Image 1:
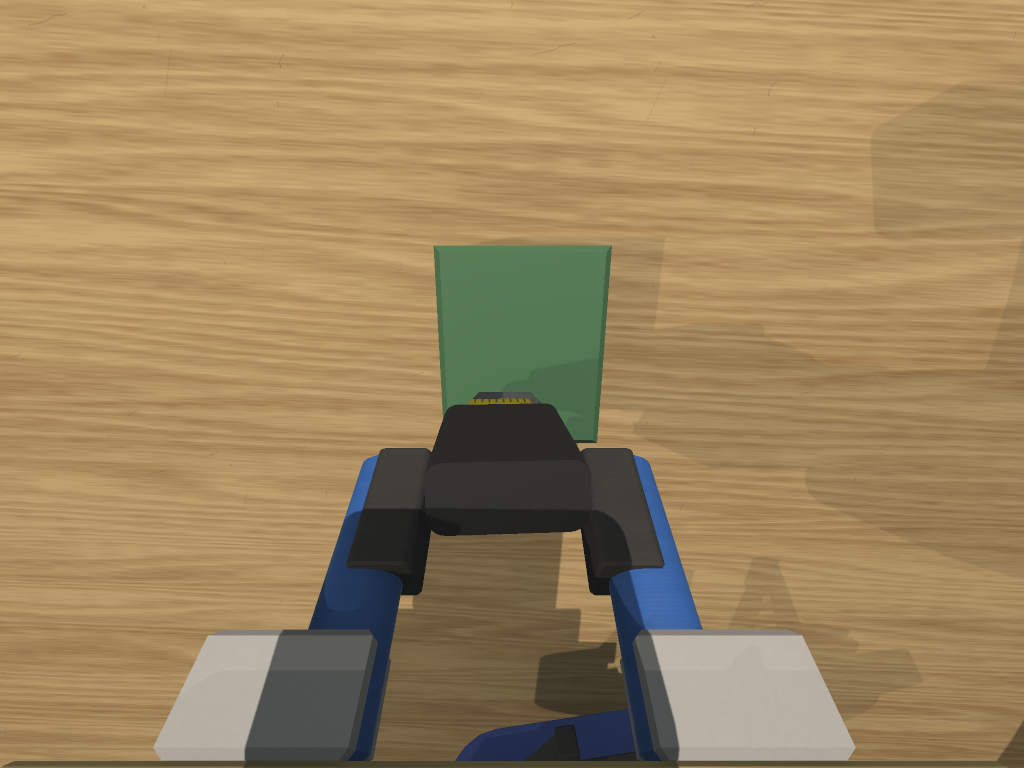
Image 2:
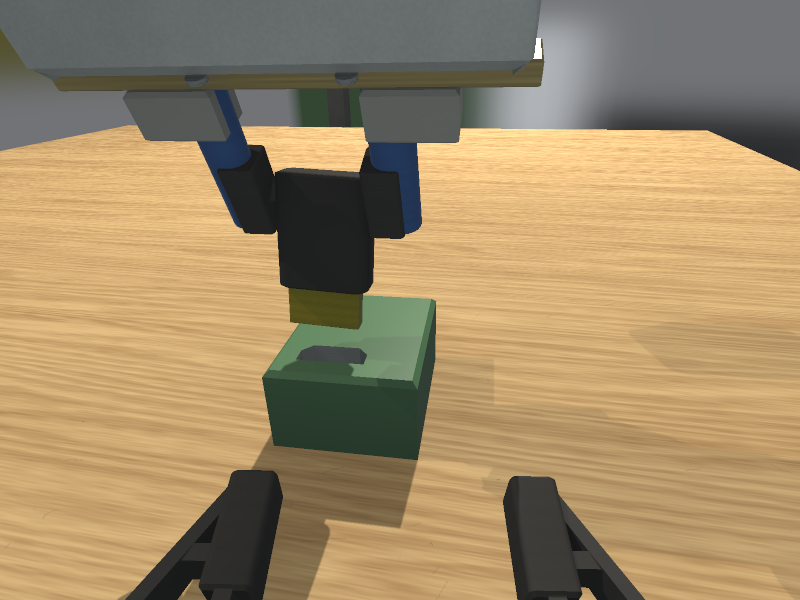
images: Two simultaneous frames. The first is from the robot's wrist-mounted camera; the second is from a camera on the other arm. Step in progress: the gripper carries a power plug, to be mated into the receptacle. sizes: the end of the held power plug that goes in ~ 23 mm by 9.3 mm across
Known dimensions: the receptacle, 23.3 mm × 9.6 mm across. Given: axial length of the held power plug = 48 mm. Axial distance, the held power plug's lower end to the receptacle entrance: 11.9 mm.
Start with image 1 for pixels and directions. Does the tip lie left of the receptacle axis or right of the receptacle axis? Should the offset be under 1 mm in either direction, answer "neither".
Left

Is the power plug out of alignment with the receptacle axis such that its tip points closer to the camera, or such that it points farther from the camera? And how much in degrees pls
4° farther

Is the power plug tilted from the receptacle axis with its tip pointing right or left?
Left

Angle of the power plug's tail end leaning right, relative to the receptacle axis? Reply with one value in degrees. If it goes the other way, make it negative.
3

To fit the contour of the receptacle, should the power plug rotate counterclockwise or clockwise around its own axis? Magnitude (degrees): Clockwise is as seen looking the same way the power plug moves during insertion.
0°

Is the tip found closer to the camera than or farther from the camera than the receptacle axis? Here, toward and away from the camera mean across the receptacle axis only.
Closer

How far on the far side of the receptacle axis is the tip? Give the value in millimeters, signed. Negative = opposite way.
-1.9
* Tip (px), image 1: (499, 414)
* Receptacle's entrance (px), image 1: (504, 406)
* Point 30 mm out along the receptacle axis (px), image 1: (503, 448)
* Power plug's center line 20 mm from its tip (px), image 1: (502, 439)
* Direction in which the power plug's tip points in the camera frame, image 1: [-0.05, -0.25, 0.97]
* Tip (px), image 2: (328, 320)
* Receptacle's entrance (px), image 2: (333, 354)
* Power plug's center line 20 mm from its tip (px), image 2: (327, 263)
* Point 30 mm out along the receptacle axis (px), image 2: (325, 273)
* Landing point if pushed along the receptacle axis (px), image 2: (331, 350)
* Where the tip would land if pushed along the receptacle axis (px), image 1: (500, 400)

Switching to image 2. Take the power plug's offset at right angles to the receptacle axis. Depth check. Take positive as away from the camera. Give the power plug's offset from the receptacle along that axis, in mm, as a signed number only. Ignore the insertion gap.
+2.3

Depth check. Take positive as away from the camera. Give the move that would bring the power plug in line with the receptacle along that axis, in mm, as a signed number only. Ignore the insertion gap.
-2.3
